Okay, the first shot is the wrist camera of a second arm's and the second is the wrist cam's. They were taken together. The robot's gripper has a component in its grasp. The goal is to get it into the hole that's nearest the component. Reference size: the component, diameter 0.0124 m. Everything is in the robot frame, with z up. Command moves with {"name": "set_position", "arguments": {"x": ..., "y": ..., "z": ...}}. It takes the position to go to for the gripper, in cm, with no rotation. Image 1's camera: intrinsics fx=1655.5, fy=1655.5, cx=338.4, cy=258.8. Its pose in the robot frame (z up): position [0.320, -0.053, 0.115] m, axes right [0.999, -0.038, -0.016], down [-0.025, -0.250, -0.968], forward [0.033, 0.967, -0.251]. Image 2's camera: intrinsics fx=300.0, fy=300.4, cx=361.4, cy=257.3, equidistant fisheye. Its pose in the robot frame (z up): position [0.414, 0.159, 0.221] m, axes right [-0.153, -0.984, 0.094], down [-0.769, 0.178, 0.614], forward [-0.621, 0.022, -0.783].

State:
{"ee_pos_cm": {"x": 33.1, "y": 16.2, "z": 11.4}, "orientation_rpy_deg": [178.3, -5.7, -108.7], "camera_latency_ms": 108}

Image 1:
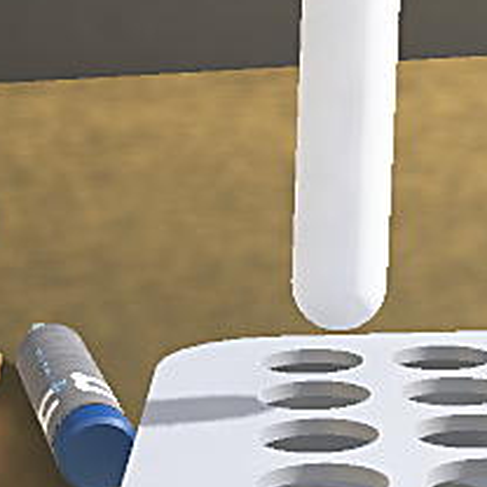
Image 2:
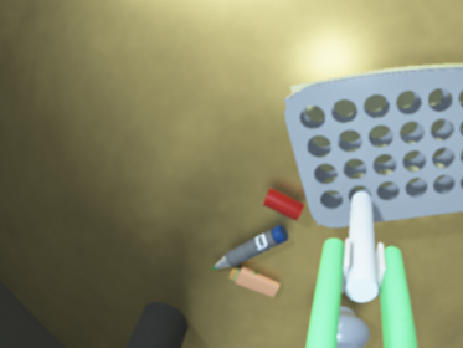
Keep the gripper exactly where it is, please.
{"name": "set_position", "arguments": {"x": 33.1, "y": 16.2, "z": 11.4}}

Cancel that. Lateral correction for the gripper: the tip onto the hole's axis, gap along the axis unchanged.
{"name": "set_position", "arguments": {"x": 32.8, "y": 16.4, "z": 11.4}}
